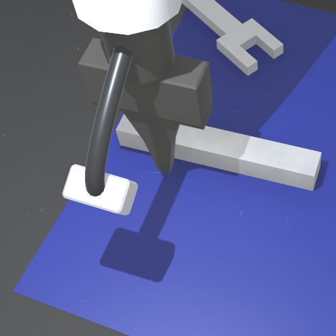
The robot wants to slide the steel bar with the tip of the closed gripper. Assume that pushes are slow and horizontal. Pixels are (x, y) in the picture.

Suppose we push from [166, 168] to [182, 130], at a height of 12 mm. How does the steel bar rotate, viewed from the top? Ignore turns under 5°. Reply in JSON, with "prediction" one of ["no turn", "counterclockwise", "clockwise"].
{"prediction": "clockwise"}
